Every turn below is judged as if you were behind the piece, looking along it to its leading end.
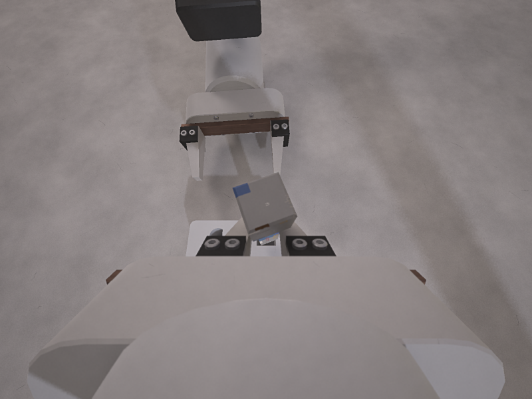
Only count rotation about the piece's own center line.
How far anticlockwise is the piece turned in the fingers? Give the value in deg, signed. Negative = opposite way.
20.2
